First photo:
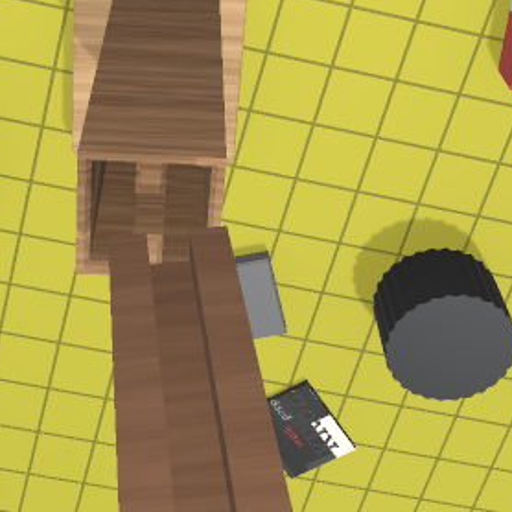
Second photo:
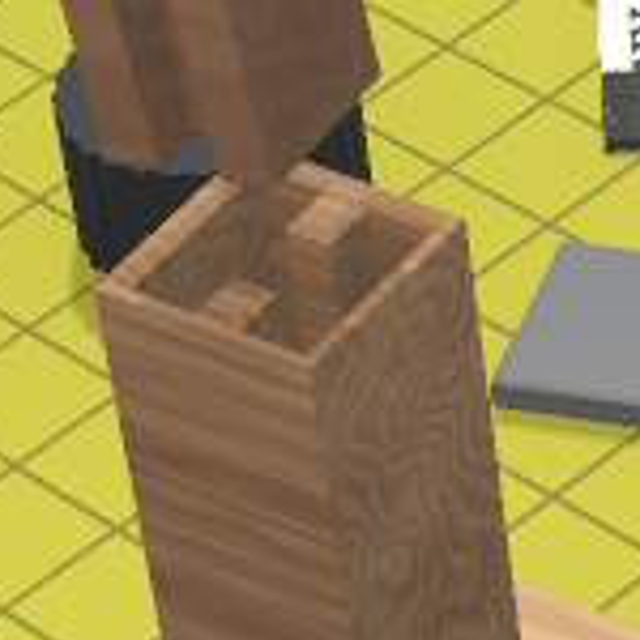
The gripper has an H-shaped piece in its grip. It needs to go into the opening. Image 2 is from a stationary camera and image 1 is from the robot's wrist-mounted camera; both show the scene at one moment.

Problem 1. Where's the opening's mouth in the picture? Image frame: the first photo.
(149, 217)

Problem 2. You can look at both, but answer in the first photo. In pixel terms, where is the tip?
(169, 275)

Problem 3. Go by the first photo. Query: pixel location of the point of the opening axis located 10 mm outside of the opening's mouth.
(146, 251)

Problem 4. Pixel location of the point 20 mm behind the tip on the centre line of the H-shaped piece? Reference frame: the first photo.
(180, 360)

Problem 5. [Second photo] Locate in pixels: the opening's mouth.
(279, 253)

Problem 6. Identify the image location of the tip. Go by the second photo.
(247, 125)

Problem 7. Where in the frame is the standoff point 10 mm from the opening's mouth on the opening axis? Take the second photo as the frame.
(266, 173)

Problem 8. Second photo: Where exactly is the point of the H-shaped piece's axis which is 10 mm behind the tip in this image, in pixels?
(223, 40)

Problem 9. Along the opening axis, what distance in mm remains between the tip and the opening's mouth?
12.3 mm

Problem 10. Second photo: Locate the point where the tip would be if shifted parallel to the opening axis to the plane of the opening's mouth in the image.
(263, 224)

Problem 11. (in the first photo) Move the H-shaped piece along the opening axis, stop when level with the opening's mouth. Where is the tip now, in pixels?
(171, 232)

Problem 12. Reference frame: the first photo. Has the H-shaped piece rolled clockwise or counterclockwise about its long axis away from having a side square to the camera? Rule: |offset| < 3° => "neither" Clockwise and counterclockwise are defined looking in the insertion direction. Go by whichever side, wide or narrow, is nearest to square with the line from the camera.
clockwise

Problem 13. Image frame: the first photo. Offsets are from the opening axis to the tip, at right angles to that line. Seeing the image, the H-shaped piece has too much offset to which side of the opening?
The right

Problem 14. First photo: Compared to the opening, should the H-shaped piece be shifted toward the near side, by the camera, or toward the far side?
Toward the near side, 2.9 mm.

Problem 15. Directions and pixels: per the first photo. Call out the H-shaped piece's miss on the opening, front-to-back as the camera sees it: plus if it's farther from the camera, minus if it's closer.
+2.9 mm

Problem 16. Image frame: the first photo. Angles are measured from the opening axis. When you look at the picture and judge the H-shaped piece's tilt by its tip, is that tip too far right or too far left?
The tip is too far left.

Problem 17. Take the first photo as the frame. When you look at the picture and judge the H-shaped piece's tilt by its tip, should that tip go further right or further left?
The tip should go further right.

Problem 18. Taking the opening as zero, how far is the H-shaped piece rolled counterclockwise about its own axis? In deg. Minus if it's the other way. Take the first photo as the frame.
5

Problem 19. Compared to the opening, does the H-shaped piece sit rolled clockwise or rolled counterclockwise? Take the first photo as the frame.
counterclockwise
